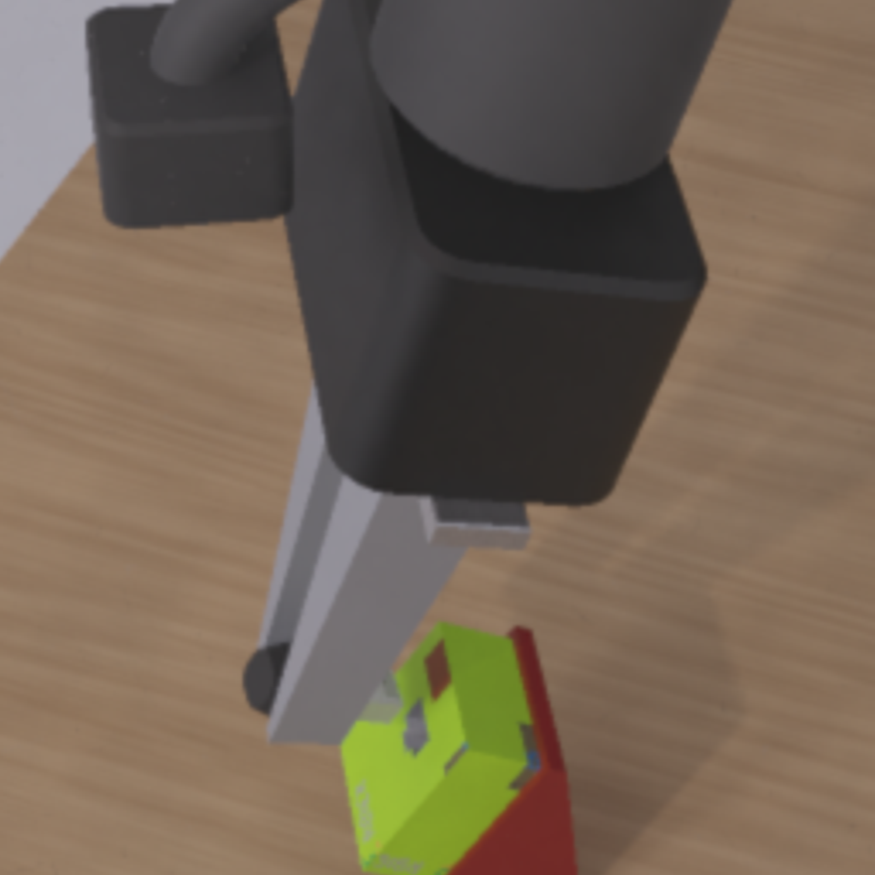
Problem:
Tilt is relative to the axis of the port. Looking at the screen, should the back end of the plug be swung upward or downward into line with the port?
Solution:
upward
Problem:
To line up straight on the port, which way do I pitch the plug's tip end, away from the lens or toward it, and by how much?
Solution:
Toward the lens, 4°
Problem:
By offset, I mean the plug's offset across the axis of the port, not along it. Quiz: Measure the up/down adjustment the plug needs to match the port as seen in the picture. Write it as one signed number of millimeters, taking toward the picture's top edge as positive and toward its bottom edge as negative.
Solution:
-5.8 mm
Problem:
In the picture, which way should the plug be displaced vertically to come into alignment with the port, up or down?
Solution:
Down
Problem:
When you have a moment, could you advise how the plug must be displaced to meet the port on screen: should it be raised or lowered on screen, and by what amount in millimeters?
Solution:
Lowered, 5.8 mm
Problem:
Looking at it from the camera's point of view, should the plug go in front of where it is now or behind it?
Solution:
front
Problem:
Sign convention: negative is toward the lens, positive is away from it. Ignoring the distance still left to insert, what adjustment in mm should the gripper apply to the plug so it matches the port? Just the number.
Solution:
-2.4
